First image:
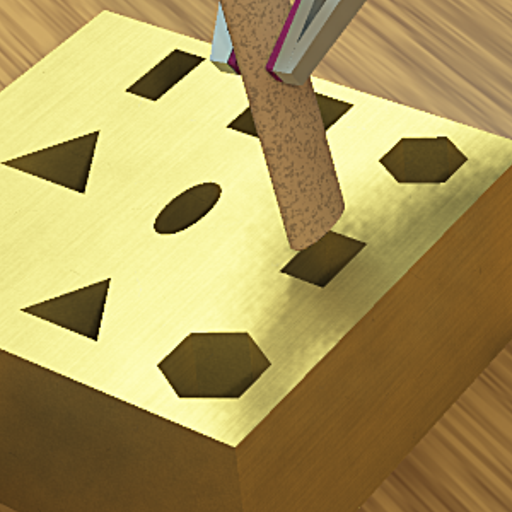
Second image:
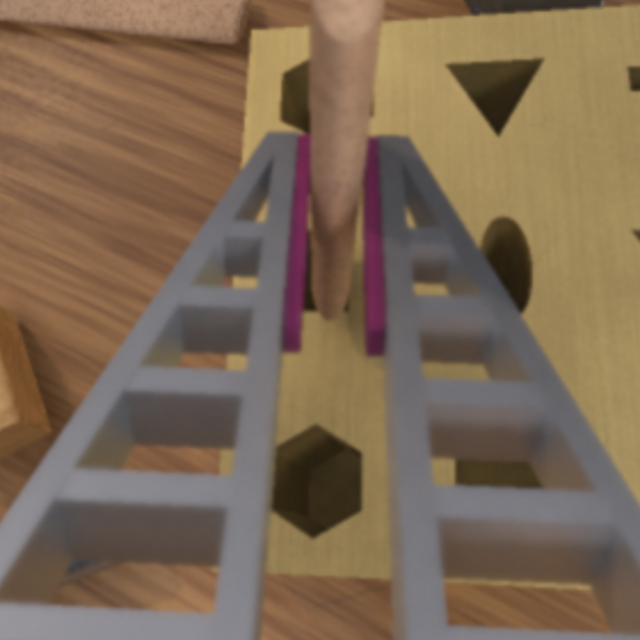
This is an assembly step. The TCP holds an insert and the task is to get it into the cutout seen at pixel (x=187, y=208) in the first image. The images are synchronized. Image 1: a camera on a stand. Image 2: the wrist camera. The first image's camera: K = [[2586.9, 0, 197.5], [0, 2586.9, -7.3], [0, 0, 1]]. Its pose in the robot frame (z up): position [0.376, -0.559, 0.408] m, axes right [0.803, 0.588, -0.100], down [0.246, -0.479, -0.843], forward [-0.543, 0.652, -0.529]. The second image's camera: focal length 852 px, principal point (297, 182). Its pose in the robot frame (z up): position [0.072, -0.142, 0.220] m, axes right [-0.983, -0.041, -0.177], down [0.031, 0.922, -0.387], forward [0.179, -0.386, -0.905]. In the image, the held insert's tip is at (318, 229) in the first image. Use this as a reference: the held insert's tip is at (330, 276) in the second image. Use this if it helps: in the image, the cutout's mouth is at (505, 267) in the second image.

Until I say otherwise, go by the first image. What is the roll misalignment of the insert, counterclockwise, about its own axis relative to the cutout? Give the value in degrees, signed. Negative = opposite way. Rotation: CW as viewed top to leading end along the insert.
0

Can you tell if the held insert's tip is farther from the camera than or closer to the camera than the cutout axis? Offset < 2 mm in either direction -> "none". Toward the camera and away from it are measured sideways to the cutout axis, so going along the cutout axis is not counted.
closer

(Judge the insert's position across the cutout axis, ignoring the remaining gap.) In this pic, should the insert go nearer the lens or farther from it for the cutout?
Farther

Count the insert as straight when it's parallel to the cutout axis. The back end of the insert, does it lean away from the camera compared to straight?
Yes

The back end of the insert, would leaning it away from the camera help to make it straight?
No

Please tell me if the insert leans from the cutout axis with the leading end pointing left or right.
right
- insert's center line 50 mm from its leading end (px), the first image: (266, 40)
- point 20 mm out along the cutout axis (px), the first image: (178, 137)
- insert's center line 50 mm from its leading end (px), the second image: (336, 169)
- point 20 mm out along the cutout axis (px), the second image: (510, 234)
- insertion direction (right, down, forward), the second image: [0.18, 0.39, 0.91]
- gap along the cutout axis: 4.8 mm
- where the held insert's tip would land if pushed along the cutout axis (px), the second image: (334, 283)
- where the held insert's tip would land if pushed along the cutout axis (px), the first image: (320, 246)

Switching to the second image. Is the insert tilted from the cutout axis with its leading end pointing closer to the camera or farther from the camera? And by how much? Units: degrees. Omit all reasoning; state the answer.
closer, 1°

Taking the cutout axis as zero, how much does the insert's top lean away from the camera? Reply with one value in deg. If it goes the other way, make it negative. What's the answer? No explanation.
1
